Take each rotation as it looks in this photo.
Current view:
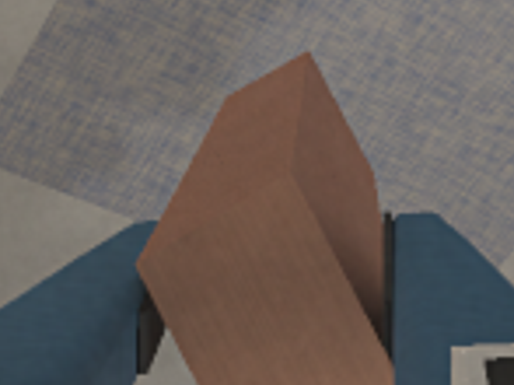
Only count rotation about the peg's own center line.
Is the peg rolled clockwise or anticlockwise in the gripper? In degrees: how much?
anticlockwise, 29°
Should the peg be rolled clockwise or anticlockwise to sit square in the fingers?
clockwise
